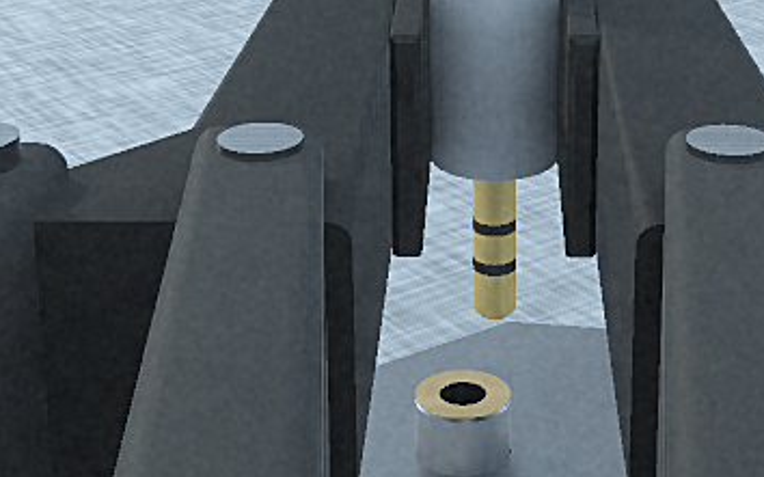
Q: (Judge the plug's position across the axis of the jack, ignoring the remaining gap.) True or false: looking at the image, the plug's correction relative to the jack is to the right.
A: False
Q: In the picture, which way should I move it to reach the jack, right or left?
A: left
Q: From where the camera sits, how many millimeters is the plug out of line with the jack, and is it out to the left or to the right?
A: 2.7 mm, to the right
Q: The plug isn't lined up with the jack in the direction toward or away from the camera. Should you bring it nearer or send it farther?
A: Farther
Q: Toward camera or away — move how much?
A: 3.4 mm away from the camera.
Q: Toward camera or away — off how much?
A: 3.4 mm toward the camera.
